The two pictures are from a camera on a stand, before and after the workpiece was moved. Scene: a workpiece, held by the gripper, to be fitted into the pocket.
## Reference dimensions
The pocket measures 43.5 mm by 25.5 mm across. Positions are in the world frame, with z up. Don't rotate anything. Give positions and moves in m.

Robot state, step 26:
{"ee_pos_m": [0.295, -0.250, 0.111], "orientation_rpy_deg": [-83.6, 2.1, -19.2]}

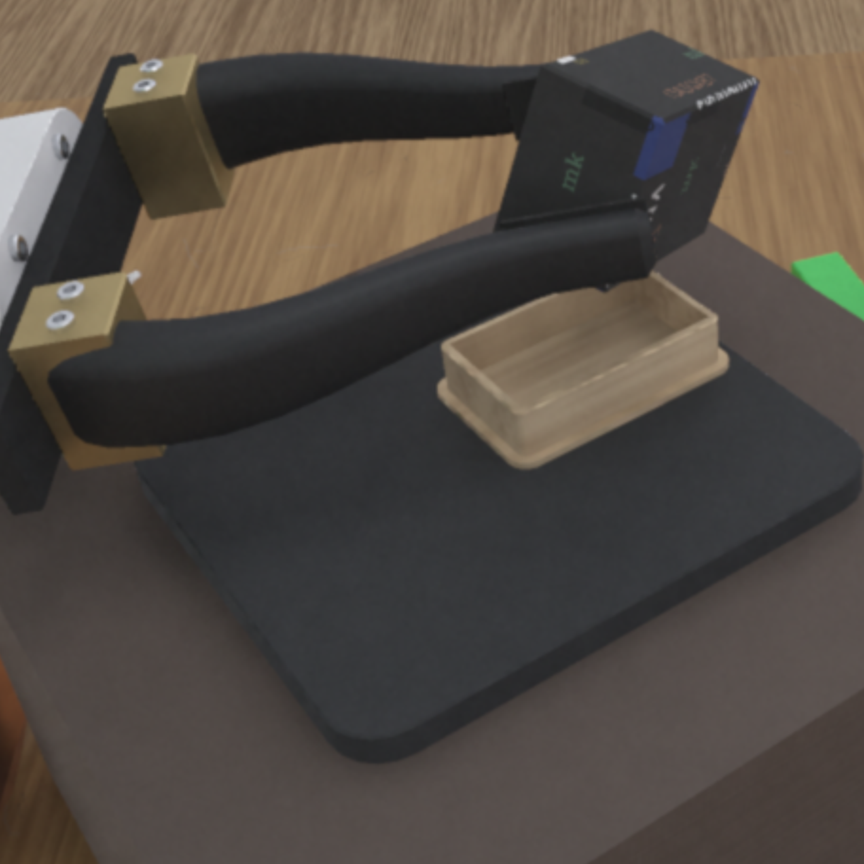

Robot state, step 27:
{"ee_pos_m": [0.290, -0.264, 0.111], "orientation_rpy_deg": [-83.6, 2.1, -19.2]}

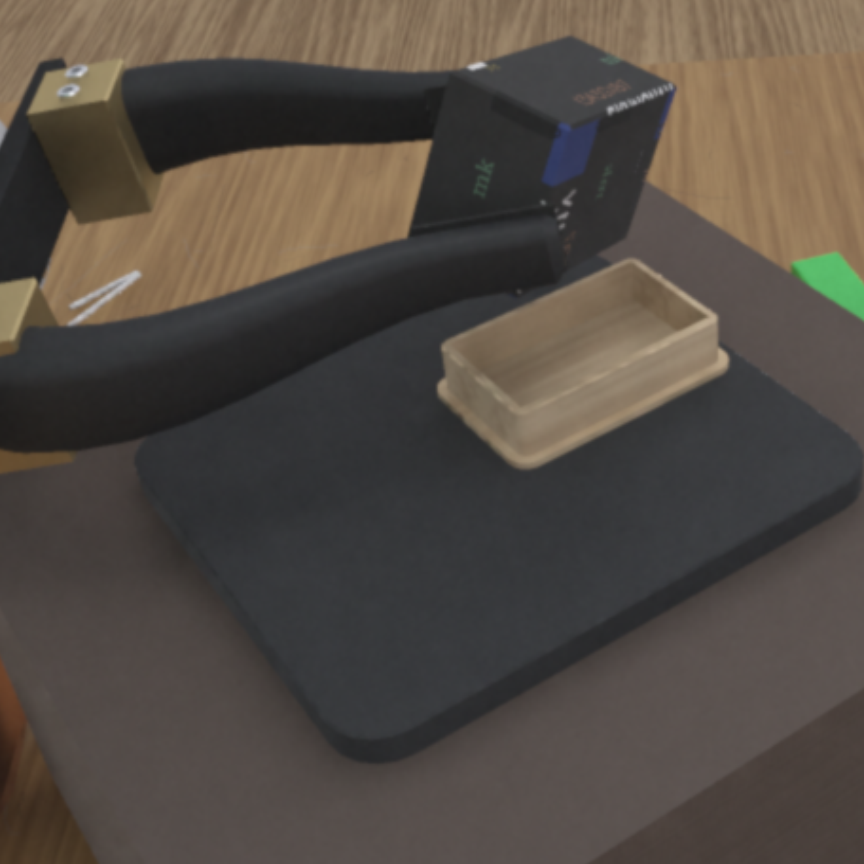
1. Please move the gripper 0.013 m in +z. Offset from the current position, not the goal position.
[0.000, 0.000, 0.013]
